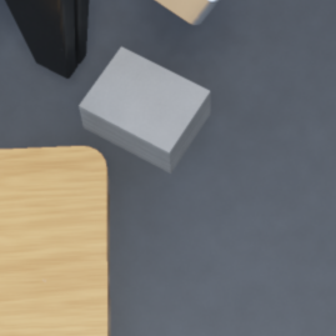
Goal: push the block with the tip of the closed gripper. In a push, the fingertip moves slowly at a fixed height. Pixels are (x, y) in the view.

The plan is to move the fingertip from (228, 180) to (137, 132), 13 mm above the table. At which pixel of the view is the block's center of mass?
(146, 109)

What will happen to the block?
It slides, and turns clockwise by about 20° (seen from above).
